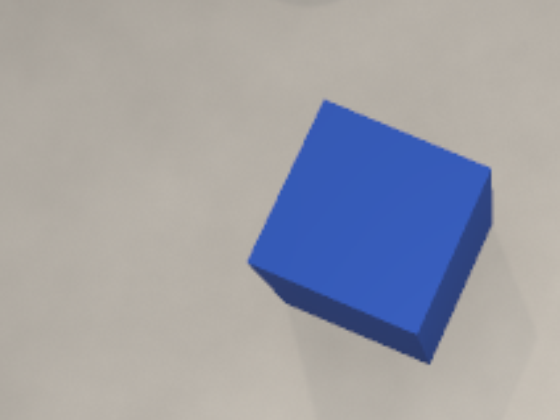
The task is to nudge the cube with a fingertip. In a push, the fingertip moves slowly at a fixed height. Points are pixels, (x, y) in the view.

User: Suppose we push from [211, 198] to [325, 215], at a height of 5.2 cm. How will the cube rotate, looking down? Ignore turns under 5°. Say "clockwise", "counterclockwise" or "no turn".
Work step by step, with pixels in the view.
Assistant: In the view, it goes mostly right.
The center of mass is at [380, 241]. Projected to the push's height, it's at [372, 221].
The push's line passes through the center of mass.
Pushing right, through the center of mass, slides it with almost no turn.
Answer: no turn
